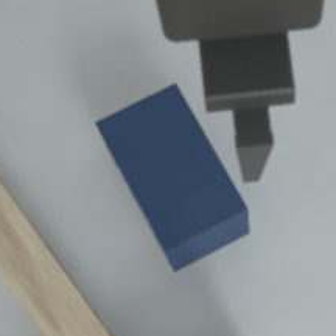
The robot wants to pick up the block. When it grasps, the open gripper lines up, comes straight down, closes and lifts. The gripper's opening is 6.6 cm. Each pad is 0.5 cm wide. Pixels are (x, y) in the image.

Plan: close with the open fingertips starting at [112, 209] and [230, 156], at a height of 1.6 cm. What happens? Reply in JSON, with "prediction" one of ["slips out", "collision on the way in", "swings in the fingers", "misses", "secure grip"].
{"prediction": "secure grip"}
